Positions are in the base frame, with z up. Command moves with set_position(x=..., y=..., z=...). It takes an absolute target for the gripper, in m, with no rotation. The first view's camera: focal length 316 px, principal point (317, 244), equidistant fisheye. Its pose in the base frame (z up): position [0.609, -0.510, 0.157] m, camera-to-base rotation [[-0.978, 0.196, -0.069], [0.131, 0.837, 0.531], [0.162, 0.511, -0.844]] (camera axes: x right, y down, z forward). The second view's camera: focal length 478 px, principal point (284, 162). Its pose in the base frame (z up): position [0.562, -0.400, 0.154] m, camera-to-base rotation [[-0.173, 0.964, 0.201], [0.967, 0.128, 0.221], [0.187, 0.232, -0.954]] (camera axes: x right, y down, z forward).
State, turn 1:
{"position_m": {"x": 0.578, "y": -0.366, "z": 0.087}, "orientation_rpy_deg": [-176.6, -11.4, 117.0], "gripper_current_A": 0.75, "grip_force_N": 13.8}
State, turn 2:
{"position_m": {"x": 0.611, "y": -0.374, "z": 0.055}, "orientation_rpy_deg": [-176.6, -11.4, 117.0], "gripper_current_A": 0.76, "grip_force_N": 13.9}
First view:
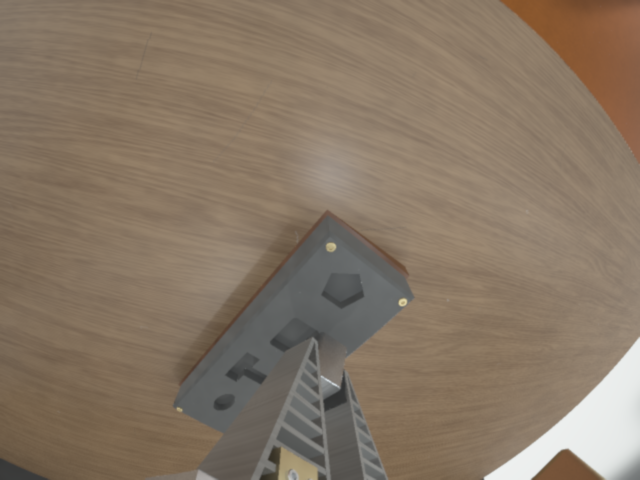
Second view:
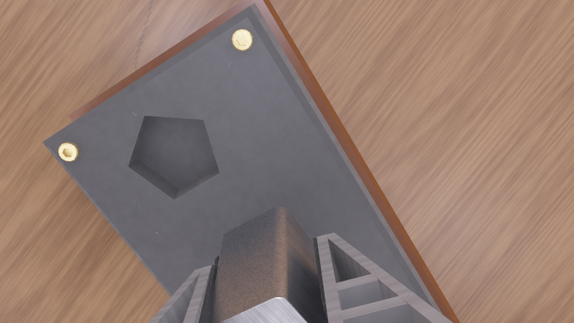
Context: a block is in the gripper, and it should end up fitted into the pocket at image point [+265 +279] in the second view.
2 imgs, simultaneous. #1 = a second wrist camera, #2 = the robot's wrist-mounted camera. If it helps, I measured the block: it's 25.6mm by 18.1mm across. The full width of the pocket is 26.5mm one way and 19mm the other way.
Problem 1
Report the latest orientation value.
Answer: [-176.6, -11.4, 117.0]
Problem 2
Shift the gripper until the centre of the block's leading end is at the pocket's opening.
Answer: set_position(x=0.625, y=-0.373, z=0.041)
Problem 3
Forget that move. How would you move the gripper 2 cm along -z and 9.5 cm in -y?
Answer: set_position(x=0.611, y=-0.469, z=0.035)
